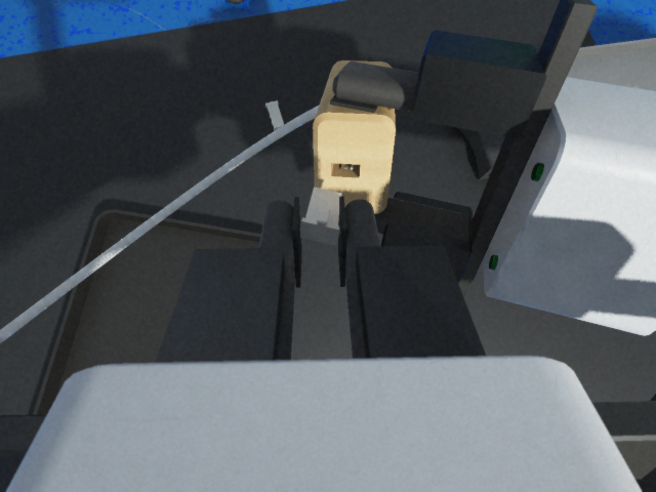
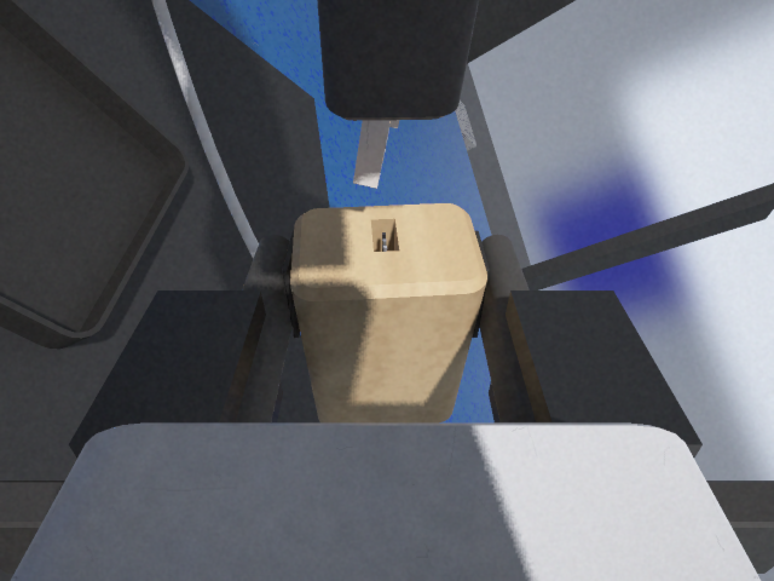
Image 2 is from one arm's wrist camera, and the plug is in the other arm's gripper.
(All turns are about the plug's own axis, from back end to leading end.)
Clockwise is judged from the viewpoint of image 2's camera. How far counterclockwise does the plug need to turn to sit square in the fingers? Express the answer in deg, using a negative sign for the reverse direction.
12.5
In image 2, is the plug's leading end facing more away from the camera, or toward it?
Away
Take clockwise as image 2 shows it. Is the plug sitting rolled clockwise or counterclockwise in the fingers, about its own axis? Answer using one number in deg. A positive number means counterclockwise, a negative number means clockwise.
-12.5
